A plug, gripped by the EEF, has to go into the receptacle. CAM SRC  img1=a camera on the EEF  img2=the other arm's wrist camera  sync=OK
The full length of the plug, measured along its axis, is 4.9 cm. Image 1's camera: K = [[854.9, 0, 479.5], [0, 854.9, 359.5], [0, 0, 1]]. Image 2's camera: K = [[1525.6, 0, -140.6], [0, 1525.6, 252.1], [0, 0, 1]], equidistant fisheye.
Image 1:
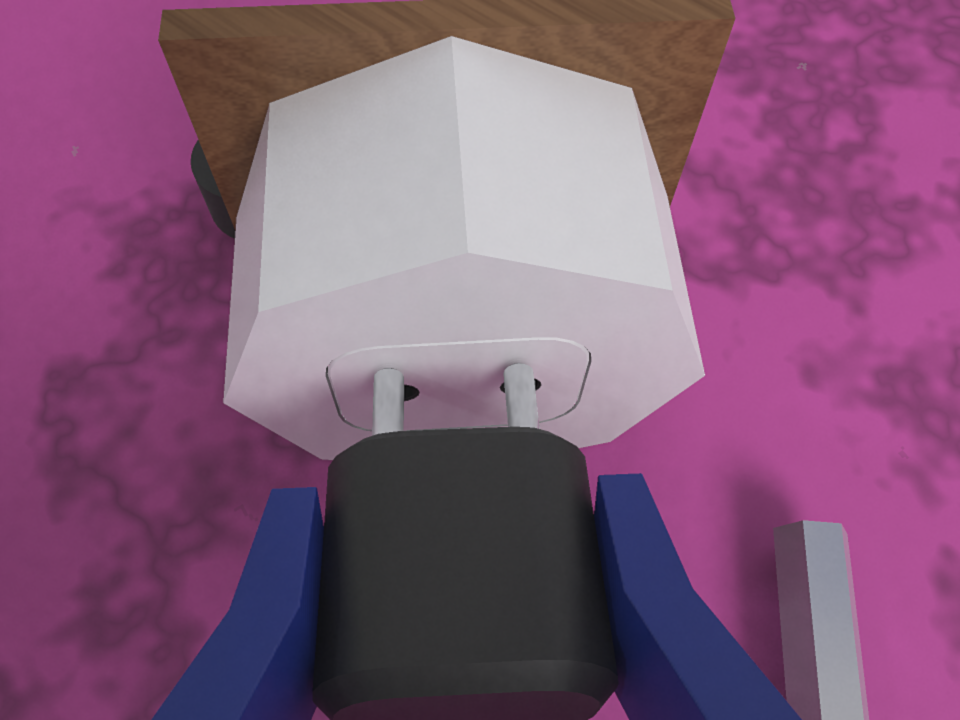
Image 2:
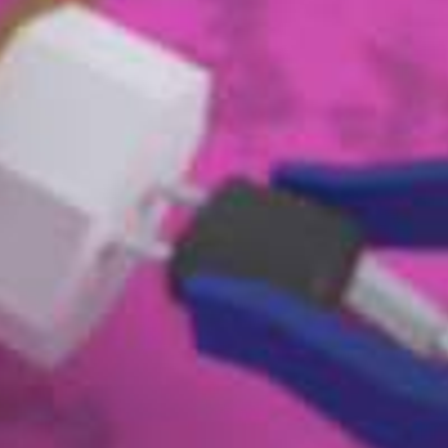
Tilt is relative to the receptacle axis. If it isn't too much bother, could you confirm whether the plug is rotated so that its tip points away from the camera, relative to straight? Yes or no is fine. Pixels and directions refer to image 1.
Yes
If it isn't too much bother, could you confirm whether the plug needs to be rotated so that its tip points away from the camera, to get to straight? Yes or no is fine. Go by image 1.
No
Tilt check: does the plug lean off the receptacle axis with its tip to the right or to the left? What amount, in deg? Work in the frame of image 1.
1° right
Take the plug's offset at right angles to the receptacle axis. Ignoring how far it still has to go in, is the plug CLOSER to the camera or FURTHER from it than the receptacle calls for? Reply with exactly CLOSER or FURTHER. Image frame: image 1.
CLOSER
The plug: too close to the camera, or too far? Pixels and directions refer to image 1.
Too close
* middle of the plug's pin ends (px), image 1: [453, 372]
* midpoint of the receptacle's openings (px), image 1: [459, 389]
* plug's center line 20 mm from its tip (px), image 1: [458, 492]
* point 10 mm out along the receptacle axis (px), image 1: [463, 450]
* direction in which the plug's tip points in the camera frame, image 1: [-0.05, -0.78, 0.62]
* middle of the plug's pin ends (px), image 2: [134, 208]
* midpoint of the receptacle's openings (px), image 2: [126, 227]
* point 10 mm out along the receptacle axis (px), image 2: [165, 248]
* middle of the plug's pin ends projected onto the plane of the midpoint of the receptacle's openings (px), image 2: [131, 206]
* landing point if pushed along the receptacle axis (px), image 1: [453, 368]
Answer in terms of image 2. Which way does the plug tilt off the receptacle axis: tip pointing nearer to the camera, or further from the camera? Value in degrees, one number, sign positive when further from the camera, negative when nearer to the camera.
9
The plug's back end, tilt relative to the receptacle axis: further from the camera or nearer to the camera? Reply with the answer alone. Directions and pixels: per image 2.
nearer
